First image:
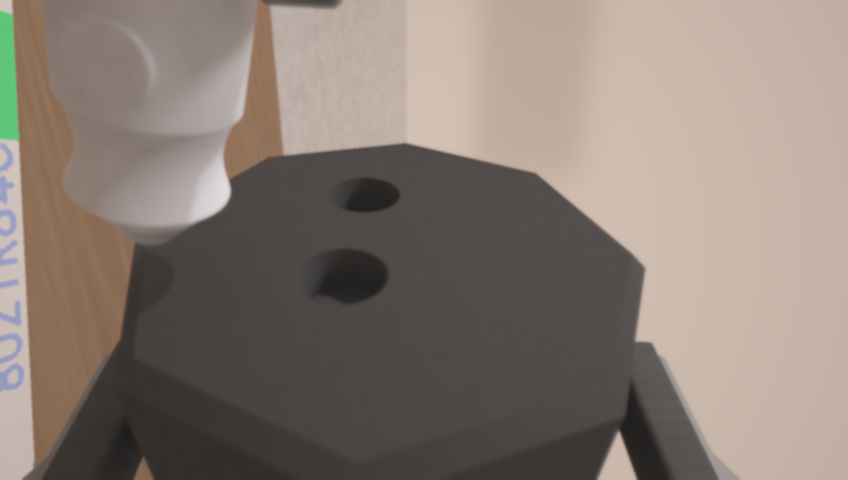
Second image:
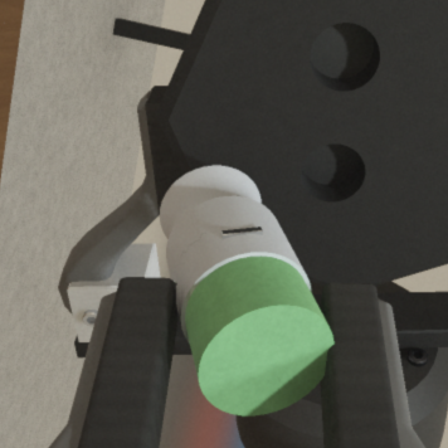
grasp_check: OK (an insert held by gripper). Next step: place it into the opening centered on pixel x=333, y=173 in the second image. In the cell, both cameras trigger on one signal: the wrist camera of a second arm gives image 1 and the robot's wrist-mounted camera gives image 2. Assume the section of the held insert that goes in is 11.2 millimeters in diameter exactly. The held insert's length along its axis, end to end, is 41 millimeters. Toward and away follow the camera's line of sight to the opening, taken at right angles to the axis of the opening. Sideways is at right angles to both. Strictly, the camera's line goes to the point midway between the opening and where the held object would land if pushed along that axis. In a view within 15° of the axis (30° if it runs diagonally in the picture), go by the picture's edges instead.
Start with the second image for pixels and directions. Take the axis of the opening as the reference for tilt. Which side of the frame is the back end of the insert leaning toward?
Right

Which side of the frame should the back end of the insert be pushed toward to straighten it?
Left

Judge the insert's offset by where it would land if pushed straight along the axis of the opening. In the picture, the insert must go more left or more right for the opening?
More right
